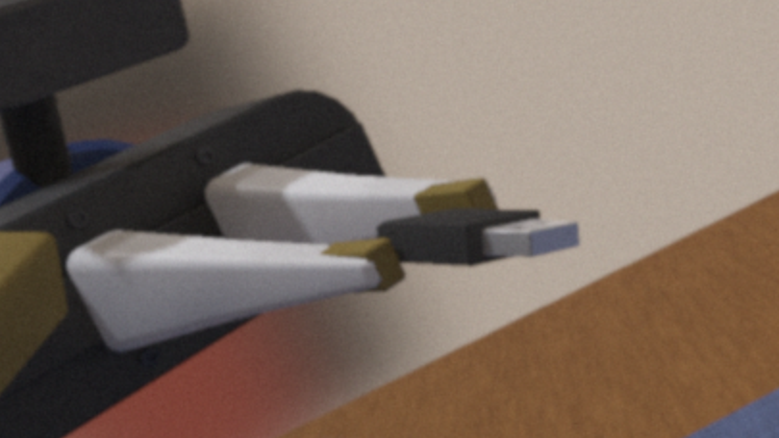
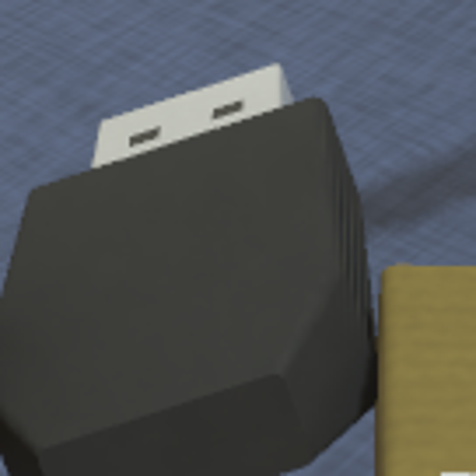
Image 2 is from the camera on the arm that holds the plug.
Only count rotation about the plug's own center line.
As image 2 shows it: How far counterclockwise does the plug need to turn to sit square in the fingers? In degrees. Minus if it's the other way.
-20.0
